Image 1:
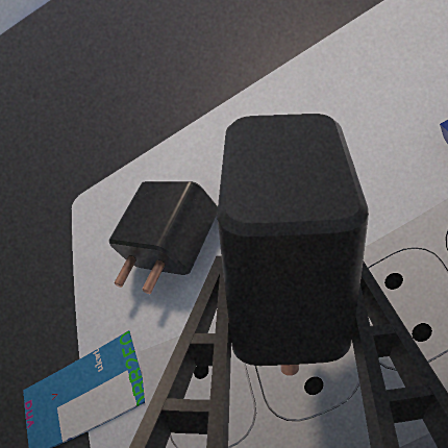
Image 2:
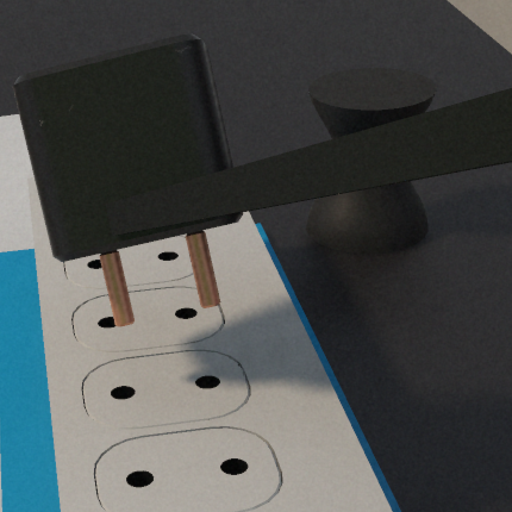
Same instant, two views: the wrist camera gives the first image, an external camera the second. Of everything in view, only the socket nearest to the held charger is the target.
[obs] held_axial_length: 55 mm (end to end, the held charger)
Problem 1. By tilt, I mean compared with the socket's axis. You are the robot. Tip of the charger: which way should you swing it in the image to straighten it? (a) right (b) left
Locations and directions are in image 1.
a
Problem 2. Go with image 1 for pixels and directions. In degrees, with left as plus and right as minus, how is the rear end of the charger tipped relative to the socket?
-23.4°
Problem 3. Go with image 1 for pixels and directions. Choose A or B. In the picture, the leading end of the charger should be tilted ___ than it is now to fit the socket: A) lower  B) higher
B
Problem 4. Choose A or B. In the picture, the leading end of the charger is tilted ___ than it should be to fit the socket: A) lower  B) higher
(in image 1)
A
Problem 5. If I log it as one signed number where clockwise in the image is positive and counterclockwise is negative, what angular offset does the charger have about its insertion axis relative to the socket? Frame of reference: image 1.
10.7°
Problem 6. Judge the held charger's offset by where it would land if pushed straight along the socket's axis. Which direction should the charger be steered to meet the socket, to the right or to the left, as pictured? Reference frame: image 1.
It should be steered to the left.
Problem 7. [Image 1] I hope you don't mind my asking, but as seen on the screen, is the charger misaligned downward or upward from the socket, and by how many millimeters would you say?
Downward, 1.4 mm
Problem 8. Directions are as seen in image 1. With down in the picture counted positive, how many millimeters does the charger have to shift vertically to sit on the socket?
-1.4 mm
